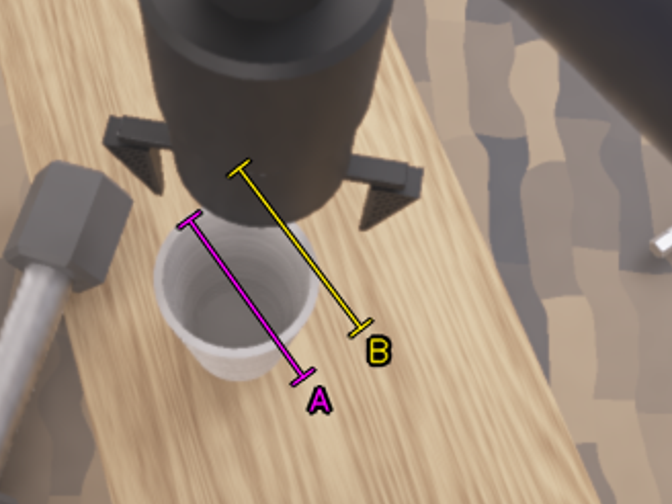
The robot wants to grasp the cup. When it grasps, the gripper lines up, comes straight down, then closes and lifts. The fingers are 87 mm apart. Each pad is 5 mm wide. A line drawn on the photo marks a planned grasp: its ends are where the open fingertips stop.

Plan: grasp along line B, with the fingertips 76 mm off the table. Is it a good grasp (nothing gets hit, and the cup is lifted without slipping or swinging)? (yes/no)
no
